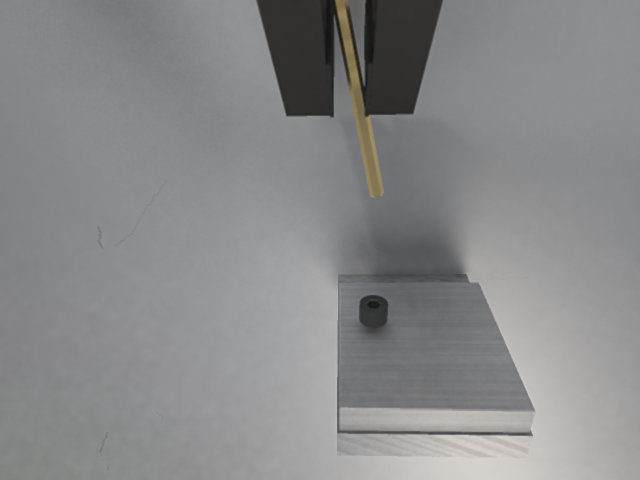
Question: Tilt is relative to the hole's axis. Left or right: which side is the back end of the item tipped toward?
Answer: Left

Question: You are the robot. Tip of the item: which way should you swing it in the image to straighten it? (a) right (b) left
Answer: b

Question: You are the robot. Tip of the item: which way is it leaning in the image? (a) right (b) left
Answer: a

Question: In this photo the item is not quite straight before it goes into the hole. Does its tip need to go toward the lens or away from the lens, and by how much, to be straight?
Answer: Away from the lens, 9°

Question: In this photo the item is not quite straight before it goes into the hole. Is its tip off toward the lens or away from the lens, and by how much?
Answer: Toward the lens, 9°

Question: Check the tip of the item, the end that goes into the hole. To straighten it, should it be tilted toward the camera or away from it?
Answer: Away from it
